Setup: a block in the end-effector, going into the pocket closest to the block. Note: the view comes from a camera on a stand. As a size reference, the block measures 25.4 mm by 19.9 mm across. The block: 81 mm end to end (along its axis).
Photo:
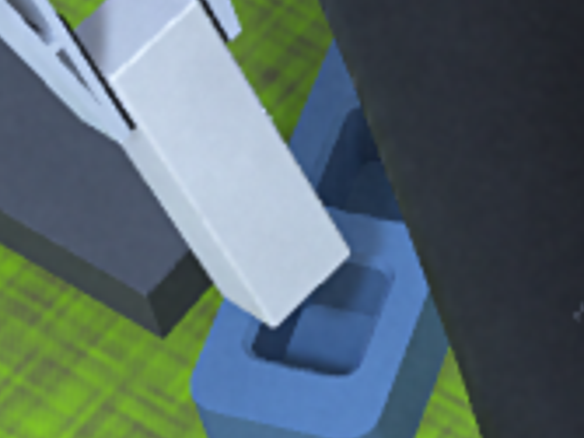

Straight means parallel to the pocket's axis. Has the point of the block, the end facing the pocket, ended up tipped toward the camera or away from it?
Toward the camera

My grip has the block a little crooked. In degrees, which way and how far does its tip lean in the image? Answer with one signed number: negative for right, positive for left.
-12.1°

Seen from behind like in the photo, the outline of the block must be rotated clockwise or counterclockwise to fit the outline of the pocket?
counterclockwise

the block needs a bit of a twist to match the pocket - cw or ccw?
ccw

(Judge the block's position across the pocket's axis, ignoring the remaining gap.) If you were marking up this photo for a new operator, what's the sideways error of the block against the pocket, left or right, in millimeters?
Left, 4.7 mm

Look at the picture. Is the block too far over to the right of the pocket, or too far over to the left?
left
